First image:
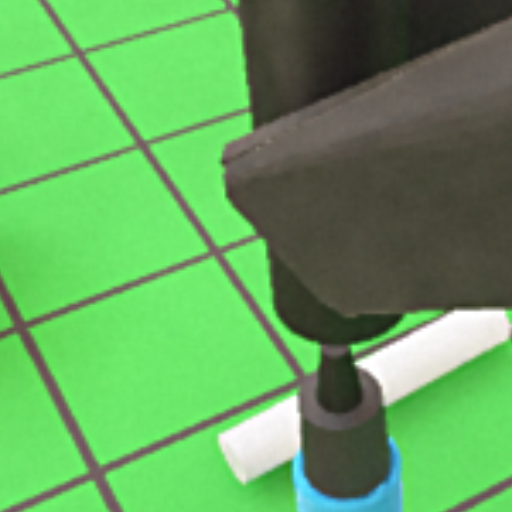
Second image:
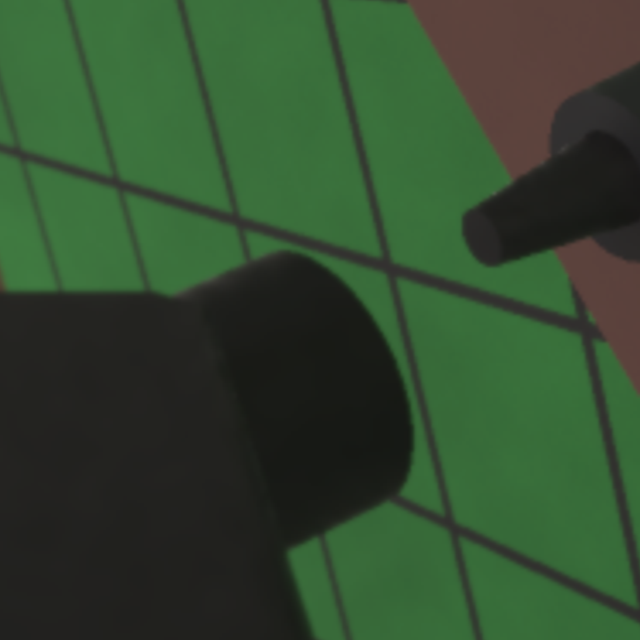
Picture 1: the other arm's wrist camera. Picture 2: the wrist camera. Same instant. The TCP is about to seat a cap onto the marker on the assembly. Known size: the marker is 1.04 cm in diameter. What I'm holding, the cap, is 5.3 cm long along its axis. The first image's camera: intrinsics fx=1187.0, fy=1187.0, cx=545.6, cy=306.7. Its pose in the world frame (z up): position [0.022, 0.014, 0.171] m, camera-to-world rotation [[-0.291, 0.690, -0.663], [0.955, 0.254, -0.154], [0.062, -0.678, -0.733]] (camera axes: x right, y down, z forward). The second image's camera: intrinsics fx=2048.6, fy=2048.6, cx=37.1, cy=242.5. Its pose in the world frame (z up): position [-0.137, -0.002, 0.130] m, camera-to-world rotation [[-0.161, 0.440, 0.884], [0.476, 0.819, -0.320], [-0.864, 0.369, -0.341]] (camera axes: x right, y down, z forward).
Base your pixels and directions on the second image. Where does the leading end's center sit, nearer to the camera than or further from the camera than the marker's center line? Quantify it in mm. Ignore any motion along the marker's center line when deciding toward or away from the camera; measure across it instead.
Further, 1.4 mm
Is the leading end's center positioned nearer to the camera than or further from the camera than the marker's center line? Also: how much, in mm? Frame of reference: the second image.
Further, 1.4 mm
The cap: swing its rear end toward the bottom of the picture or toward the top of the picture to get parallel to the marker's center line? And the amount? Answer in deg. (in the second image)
Down, 1°
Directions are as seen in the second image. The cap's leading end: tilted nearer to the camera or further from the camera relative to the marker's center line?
Further
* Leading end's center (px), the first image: (342, 298)
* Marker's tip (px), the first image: (334, 345)
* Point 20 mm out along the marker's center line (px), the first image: (319, 202)
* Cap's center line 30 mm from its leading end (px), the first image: (326, 25)
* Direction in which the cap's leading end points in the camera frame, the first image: [-0.08, 0.71, 0.70]
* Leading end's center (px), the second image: (329, 375)
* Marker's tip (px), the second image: (481, 238)
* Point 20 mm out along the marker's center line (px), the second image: (139, 397)
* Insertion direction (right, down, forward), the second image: [0.86, -0.37, 0.34]
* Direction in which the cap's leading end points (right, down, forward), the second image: [0.85, -0.35, 0.39]
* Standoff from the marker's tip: 10.1 mm
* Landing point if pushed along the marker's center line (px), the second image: (493, 296)
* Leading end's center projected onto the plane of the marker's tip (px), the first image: (348, 365)
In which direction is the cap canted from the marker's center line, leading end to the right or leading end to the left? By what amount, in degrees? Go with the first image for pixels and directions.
Left, 1°
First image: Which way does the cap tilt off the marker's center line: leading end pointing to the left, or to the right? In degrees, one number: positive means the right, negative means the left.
-1
